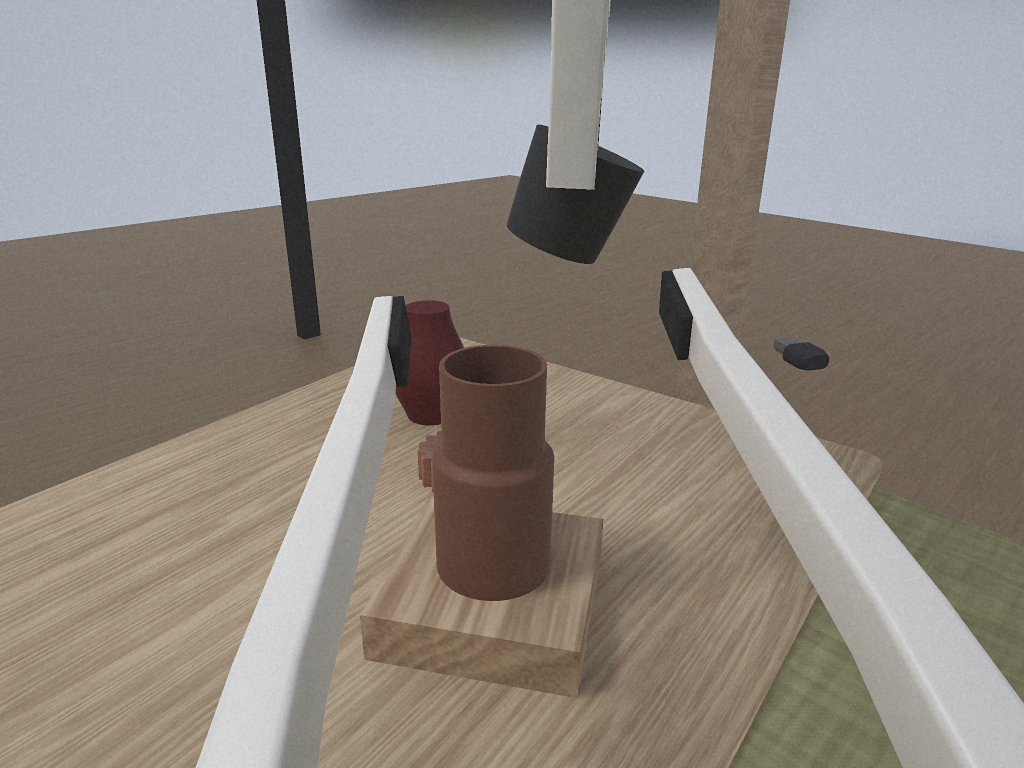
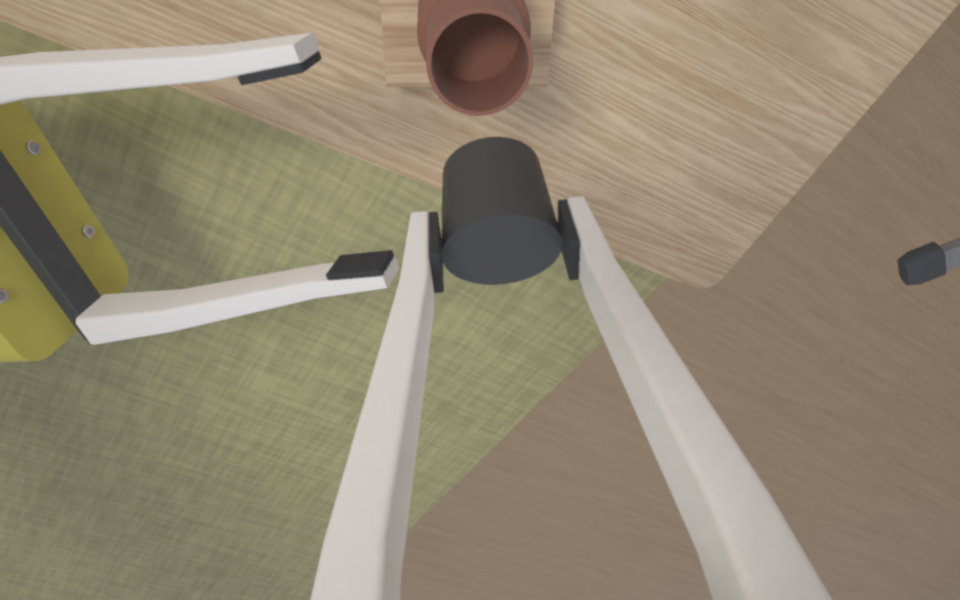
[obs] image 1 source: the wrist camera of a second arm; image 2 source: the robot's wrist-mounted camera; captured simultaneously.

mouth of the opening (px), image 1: (493, 363)
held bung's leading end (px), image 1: (551, 242)
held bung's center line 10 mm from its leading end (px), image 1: (565, 207)
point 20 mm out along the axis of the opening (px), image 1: (493, 299)
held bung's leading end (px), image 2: (491, 171)
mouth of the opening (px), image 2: (479, 64)
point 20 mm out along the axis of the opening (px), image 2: (484, 89)
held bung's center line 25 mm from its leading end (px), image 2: (501, 247)
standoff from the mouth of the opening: 37 mm
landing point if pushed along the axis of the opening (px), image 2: (482, 116)
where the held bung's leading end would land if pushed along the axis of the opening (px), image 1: (547, 367)

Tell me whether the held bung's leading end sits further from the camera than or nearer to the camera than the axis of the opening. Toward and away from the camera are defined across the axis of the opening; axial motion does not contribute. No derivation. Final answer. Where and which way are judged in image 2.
further

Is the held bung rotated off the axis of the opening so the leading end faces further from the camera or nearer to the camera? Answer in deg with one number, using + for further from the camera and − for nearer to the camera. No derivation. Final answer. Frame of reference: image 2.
-21

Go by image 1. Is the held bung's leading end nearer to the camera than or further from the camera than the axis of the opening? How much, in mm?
nearer, 2 mm

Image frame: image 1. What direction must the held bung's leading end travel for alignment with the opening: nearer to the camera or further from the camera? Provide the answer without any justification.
further

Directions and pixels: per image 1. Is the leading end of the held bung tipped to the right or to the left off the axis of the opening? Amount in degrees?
left, 21°
